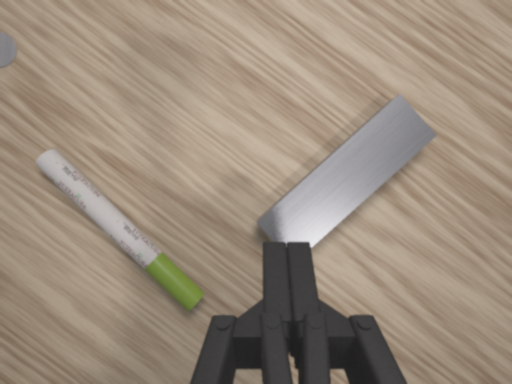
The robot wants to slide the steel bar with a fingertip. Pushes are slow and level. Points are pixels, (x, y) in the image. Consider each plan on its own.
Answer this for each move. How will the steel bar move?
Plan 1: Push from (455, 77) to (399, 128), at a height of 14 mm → It slides along with almost no turn.
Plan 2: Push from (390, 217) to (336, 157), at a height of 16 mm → It slides, and turns counterclockwise by about 30° (seen from above).
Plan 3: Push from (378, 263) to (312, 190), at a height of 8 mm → It slides, and turns clockwise by about 30° (seen from above).
